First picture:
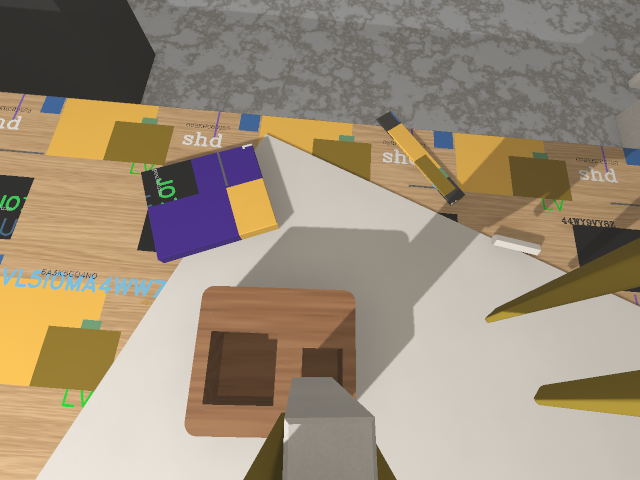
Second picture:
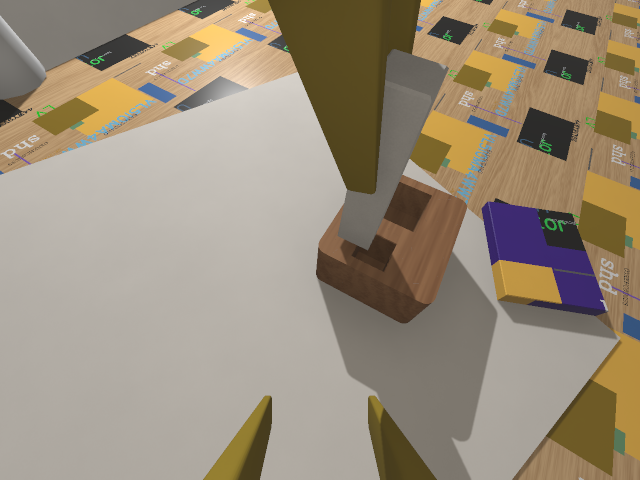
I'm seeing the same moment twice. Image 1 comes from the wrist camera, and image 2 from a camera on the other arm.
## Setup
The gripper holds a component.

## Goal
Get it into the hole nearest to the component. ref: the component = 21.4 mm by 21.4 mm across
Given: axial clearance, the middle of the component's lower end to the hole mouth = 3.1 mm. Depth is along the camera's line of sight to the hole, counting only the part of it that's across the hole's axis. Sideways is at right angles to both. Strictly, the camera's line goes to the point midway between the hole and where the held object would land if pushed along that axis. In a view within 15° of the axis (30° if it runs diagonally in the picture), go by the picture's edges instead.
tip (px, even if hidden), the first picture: (311, 398)
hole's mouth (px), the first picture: (322, 369)
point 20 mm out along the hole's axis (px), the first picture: (324, 372)
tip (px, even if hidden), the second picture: (358, 231)
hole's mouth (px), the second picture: (374, 249)
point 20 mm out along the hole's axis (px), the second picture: (381, 233)
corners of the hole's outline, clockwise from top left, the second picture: (365, 229), (396, 244), (383, 271), (351, 255)
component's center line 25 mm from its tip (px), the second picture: (366, 209)
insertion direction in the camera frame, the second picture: [-0.05, 0.51, 0.86]
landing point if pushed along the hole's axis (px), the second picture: (358, 233)
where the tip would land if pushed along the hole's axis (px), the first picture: (311, 397)
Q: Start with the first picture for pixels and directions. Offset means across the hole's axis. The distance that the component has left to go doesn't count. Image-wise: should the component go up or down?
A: Up
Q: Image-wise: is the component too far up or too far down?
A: Too far down
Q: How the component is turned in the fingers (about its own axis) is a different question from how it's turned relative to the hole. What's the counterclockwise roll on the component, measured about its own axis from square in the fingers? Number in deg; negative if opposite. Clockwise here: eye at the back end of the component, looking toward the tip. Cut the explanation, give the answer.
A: 0.0
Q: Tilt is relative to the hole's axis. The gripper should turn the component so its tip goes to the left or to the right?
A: So the tip goes to the right.
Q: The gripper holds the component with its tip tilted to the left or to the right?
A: The tip is tilted to the left.
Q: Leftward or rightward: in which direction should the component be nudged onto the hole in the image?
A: Rightward
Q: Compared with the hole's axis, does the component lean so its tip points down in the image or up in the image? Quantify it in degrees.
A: down, 0.8°
